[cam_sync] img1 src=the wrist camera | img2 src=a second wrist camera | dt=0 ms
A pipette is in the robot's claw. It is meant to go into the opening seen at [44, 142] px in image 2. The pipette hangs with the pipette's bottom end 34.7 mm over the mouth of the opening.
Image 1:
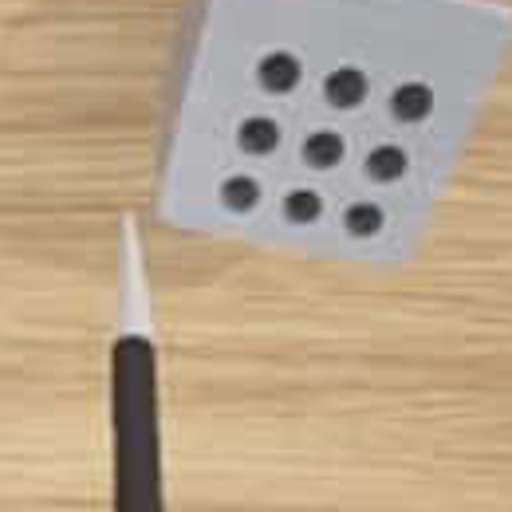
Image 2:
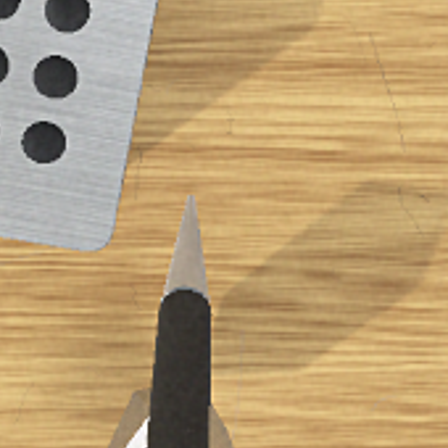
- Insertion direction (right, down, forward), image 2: [-0.01, -0.24, 0.97]
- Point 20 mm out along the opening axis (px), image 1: x=283, y=144

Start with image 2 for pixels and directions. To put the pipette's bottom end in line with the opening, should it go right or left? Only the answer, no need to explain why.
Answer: Left
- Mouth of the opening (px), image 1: x=278, y=73
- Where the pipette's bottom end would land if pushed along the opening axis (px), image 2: x=184, y=124
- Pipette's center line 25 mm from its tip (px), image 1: x=131, y=316
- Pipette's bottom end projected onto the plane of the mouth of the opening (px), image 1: x=134, y=86

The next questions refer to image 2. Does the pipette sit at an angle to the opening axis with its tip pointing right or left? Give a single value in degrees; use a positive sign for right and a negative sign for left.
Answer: +2.8

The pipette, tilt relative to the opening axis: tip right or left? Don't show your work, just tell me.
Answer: Right
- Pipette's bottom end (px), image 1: x=127, y=213
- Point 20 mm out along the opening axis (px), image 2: x=33, y=184

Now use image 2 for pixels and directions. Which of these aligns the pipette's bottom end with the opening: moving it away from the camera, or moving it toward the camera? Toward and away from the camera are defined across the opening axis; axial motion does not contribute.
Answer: Away

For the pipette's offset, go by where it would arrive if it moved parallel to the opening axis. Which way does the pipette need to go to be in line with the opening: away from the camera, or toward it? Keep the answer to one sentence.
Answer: It needs to go away from the camera.
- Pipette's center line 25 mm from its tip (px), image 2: x=186, y=281
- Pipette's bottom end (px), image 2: x=191, y=198

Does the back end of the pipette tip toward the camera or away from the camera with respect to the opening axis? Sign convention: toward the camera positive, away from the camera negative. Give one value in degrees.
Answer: -3.1

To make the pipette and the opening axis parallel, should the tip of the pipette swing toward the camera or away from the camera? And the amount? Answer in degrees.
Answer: 3.1° away

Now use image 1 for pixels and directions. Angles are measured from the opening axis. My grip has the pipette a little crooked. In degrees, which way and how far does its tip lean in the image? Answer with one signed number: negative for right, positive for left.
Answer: 3.3°
